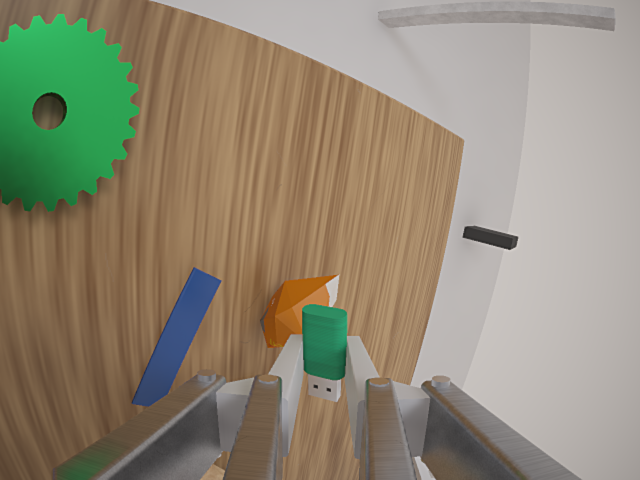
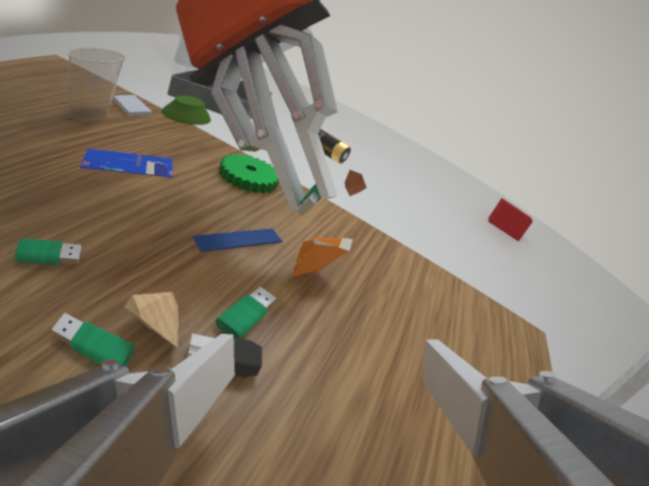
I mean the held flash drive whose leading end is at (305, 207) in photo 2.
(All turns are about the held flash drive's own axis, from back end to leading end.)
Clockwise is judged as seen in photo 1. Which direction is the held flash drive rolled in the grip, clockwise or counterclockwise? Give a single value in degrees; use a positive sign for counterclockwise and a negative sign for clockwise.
-20
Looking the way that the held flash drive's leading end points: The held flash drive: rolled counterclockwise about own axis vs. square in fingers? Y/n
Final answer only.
no
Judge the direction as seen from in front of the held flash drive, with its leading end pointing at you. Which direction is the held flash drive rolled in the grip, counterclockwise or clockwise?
counterclockwise
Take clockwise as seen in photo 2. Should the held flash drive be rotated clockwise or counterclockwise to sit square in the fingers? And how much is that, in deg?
20° clockwise
